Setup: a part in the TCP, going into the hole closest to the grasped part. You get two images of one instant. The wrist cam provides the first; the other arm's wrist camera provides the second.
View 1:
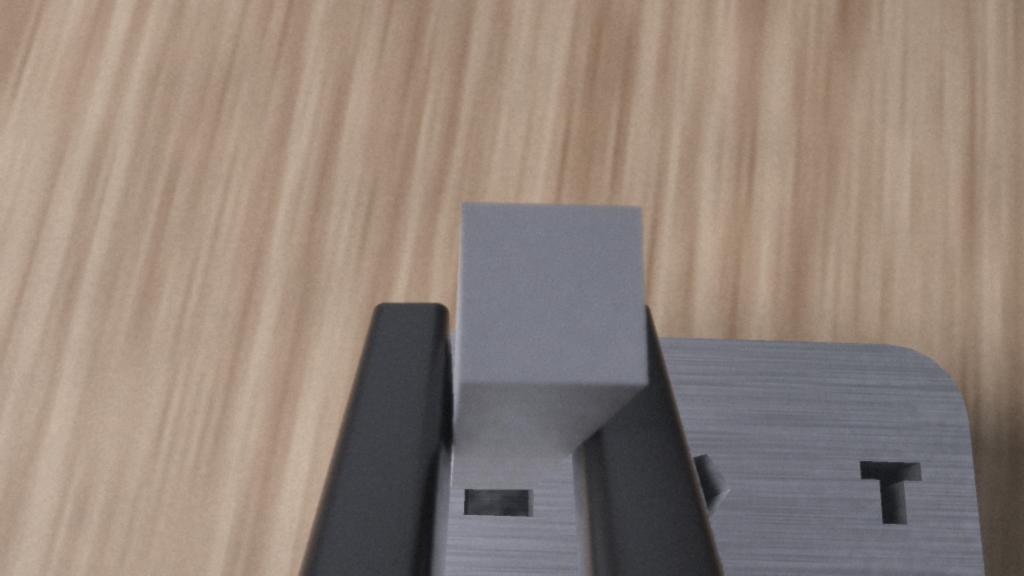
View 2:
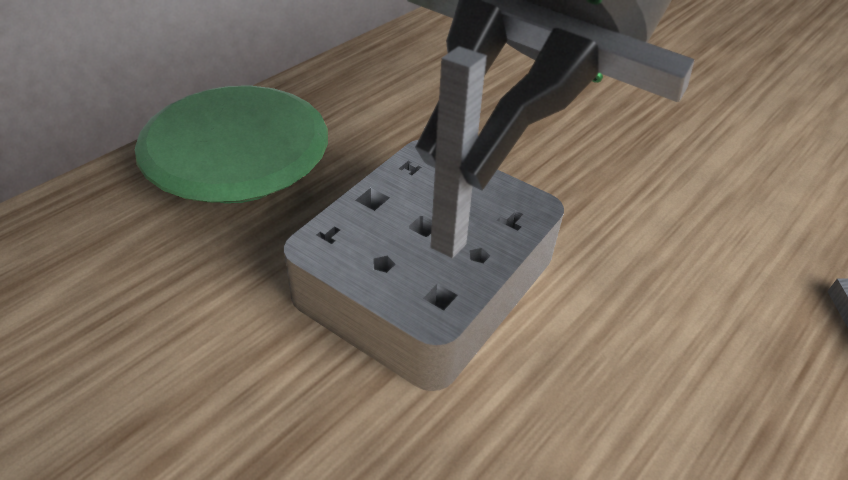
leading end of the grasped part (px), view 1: (491, 448)
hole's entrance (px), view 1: (499, 480)
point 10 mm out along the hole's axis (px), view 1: (500, 469)
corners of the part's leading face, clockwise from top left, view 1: (452, 408), (531, 409), (531, 489), (451, 489)
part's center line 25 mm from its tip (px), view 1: (505, 413)
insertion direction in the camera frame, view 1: [-0.02, 0.30, 0.95]
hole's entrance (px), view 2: (440, 296)
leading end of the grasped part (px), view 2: (448, 245)
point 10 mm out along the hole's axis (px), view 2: (442, 276)
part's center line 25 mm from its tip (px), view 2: (453, 179)
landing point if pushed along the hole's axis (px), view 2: (443, 298)
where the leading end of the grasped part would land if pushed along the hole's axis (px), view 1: (491, 480)
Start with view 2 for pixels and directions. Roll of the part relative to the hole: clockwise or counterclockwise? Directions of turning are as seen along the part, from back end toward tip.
counterclockwise
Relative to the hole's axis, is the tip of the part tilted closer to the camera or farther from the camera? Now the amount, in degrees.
3° closer
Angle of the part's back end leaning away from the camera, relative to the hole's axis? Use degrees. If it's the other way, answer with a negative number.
3
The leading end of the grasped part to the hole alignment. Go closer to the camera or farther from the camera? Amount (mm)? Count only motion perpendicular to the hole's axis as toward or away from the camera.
1 mm farther
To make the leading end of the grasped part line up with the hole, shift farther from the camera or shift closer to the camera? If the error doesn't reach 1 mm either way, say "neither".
neither
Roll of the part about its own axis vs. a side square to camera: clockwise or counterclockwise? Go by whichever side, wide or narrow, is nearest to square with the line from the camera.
clockwise
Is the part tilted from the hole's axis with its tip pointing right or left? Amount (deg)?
1° right
